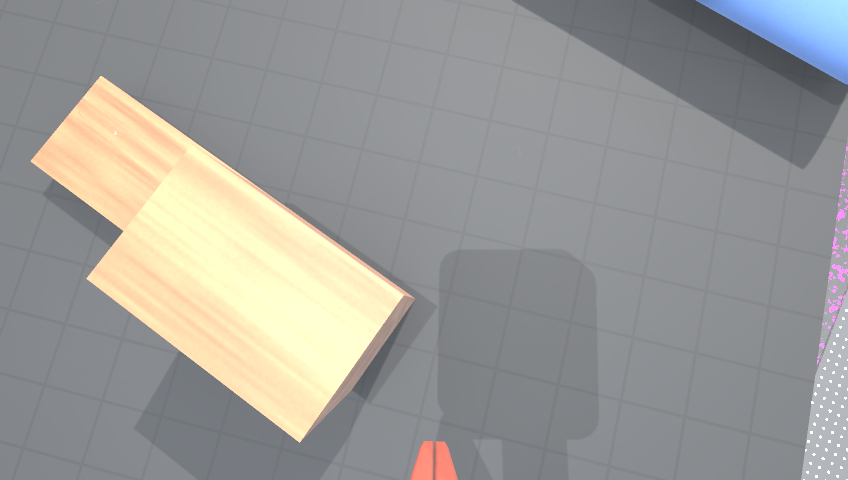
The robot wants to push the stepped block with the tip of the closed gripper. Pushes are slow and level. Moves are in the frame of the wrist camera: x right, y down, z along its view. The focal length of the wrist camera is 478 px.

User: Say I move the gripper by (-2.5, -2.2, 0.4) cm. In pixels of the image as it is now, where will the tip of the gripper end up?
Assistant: (314, 333)

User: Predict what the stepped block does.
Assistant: It slides along with almost no turn.

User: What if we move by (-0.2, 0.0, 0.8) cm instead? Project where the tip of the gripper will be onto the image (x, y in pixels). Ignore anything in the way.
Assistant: (426, 430)

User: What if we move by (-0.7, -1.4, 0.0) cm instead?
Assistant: (401, 375)

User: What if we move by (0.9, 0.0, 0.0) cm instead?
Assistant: (478, 446)

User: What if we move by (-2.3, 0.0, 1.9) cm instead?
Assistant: (335, 413)
